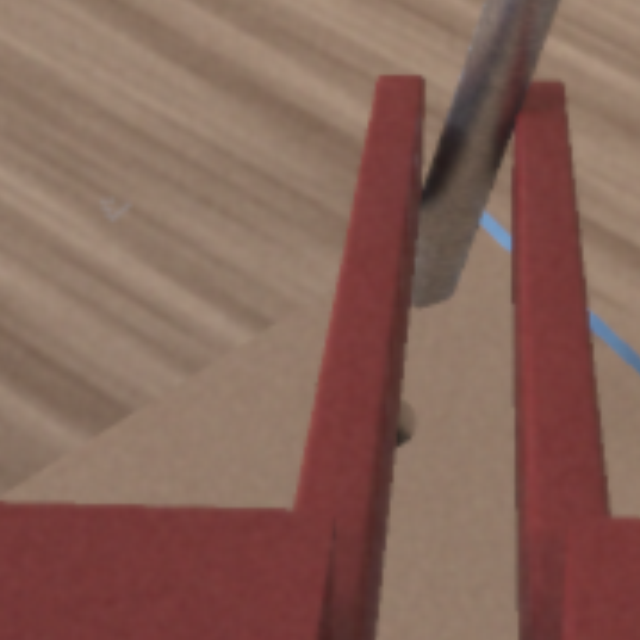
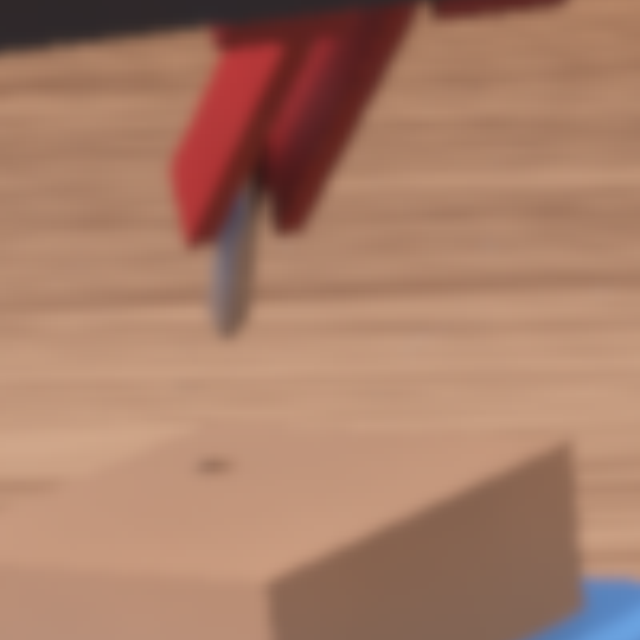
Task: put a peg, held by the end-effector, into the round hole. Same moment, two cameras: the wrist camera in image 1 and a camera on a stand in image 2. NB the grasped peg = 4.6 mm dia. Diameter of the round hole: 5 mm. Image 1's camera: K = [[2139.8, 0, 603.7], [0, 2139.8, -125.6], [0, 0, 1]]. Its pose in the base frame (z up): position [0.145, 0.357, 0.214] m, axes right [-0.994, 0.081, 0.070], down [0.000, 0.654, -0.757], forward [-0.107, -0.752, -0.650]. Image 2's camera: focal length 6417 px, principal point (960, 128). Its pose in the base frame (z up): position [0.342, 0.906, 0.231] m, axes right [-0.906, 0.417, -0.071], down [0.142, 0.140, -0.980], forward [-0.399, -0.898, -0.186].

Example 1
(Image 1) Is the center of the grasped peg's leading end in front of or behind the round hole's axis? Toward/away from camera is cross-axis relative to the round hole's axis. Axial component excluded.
Behind
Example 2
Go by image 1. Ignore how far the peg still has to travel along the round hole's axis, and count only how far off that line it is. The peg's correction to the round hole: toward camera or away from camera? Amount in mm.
Toward camera, 1.2 mm.
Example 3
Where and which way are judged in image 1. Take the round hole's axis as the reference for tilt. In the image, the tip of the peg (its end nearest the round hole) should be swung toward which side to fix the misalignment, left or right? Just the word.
right
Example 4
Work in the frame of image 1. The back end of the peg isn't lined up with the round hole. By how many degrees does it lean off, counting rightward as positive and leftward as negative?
+11°
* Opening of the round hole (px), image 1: (385, 422)
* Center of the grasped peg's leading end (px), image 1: (418, 301)
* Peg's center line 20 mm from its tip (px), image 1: (479, 124)
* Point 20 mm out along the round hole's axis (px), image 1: (386, 256)
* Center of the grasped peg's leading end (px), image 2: (226, 339)
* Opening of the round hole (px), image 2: (219, 466)
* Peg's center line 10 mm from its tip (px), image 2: (235, 247)
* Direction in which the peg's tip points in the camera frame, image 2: [-0.11, 0.99, 0.12]
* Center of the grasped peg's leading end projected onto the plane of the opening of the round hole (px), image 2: (237, 460)
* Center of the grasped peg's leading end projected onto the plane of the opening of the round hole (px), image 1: (416, 409)
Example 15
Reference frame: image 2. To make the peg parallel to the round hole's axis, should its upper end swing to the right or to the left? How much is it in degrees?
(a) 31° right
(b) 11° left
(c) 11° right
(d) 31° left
b
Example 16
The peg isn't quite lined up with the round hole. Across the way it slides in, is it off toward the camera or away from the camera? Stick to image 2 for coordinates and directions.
away
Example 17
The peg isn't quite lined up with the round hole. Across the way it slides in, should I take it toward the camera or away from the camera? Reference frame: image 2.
toward
